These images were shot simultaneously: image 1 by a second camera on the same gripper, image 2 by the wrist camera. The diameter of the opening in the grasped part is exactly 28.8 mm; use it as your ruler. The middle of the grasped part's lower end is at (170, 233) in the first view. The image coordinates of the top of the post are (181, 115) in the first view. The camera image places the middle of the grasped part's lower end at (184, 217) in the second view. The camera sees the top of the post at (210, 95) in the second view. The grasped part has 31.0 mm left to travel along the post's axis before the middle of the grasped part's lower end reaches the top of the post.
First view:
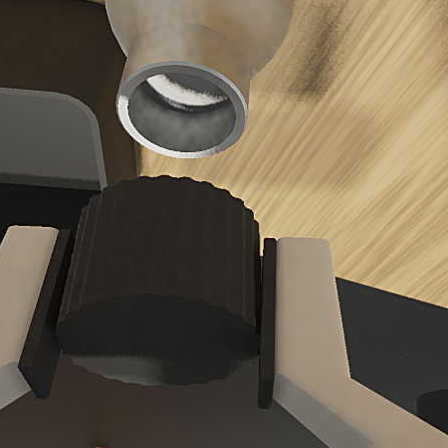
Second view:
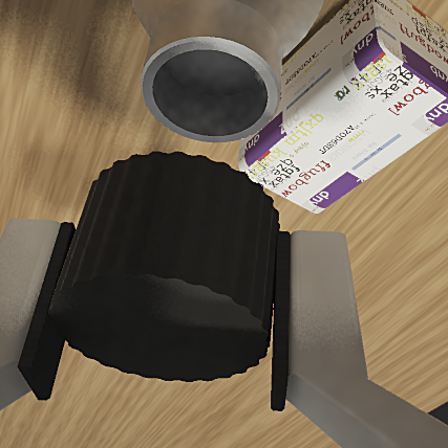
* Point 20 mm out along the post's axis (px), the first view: (170, 186)
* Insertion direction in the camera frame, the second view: [0.04, -0.75, 0.66]
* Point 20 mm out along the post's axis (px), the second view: (199, 169)
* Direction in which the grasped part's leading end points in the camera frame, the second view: [0.09, -0.74, 0.67]
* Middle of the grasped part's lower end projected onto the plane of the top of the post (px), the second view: (203, 94)
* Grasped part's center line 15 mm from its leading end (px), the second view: (168, 294)
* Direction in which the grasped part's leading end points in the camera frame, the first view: [-0.01, -0.76, 0.65]
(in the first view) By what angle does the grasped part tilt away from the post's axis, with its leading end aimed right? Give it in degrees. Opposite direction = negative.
-2
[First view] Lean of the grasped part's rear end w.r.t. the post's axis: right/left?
Right
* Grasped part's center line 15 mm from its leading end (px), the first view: (163, 307)
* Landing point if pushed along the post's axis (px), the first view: (188, 116)
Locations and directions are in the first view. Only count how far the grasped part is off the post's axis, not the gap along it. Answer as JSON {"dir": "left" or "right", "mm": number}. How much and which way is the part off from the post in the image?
{"dir": "right", "mm": 1}
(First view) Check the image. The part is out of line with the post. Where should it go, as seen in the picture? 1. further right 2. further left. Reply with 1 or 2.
2
